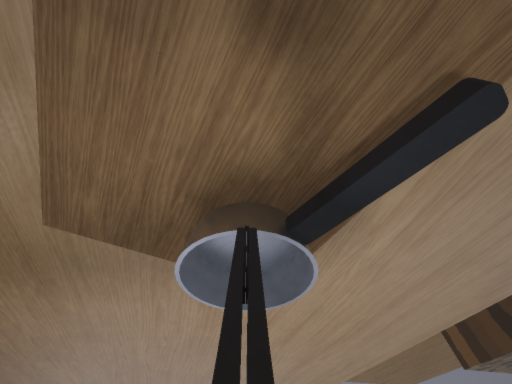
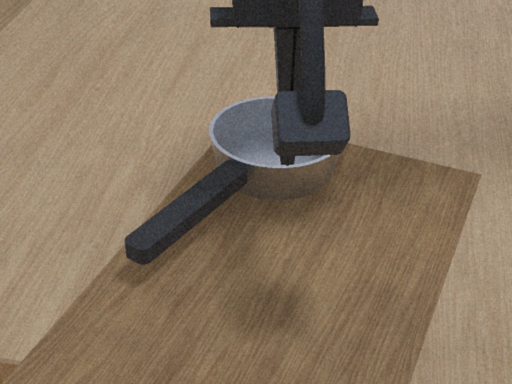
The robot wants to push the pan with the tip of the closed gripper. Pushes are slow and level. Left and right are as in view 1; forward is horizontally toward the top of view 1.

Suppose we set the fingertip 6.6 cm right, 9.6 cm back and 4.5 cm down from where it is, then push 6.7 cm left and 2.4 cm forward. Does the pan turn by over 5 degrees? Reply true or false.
true
